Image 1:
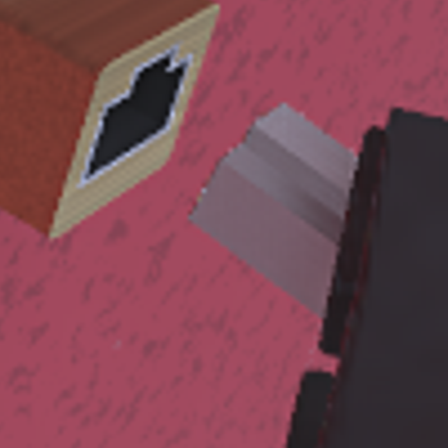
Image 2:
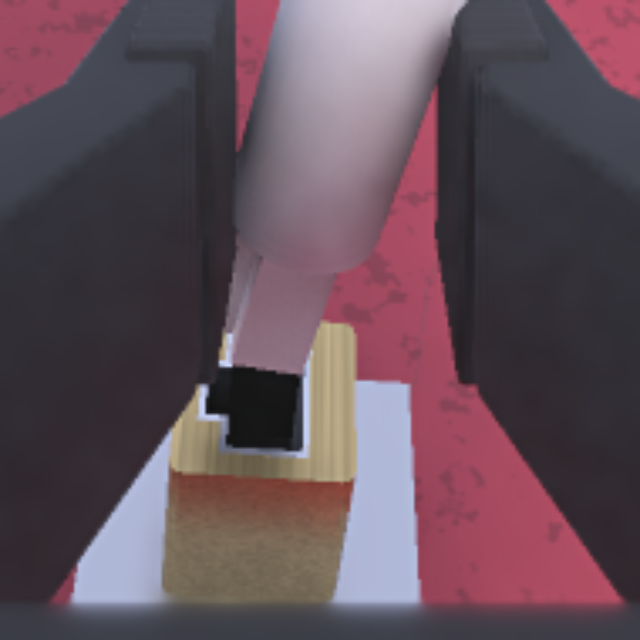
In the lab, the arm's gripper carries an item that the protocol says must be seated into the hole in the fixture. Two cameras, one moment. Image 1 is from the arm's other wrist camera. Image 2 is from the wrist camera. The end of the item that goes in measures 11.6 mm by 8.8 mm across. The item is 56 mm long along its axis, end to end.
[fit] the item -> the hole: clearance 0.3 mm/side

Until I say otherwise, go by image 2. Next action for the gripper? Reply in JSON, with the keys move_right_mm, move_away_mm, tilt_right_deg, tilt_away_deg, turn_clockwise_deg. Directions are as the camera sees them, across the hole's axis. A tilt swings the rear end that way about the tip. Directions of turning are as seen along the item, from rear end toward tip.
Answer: {"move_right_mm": 0.7, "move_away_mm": -0.9, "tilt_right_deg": -8, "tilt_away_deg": 0, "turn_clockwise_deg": 0}
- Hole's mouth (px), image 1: (137,118)
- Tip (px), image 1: (239,161)
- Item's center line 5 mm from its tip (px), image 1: (287,196)
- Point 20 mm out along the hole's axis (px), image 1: (340,233)
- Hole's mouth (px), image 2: (266,393)
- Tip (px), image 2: (268,319)
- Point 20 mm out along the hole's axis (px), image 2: (283,247)
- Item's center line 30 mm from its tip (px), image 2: (344,79)
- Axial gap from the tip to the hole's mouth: 0.9 cm
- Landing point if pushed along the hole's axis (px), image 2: (260,384)
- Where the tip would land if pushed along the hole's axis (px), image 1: (145,108)
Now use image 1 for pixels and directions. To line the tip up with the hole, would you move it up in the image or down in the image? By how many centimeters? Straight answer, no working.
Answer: Down, 0.1 cm
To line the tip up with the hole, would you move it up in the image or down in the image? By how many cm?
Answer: Down, 0.1 cm
